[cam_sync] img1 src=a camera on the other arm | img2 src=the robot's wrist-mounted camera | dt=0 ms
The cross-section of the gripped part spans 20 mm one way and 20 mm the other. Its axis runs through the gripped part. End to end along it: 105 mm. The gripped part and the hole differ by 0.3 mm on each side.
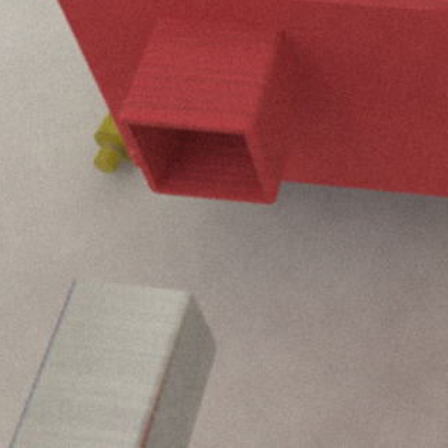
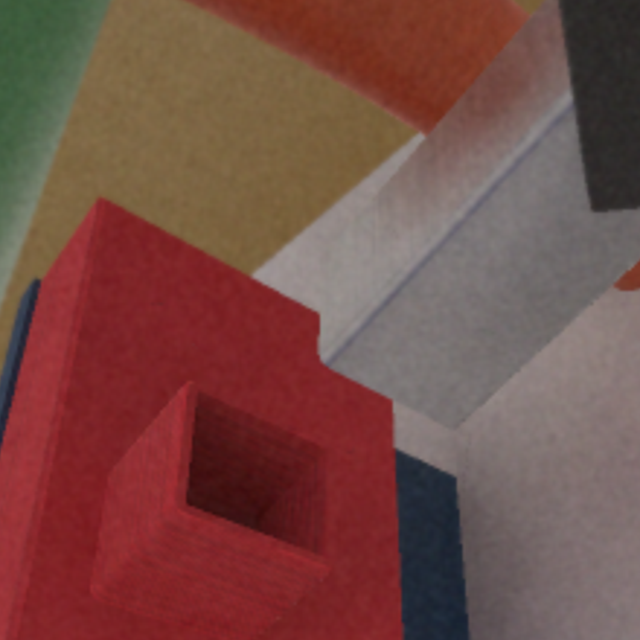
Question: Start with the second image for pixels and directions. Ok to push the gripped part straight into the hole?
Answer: Yes. It's lined up and straight, so guide it straight in.
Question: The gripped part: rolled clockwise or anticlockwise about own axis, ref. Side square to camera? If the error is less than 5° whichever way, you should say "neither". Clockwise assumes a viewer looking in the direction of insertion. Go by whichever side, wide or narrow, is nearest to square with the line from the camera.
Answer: Anticlockwise
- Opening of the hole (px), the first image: (198, 163)
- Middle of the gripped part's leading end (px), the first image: (147, 315)
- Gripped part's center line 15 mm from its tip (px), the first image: (117, 402)
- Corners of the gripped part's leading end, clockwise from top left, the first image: (70, 278), (192, 291), (219, 349), (106, 336)
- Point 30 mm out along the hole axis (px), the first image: (147, 315)
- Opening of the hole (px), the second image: (262, 474)
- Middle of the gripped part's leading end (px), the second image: (389, 343)
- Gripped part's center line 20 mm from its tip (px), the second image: (490, 239)
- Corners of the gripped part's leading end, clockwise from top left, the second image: (320, 252), (449, 327), (458, 433), (318, 362)
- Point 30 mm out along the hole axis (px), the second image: (390, 342)
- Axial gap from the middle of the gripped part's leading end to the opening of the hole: 29.9 mm
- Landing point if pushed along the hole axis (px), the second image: (262, 474)
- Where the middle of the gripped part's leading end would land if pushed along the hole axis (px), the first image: (198, 163)
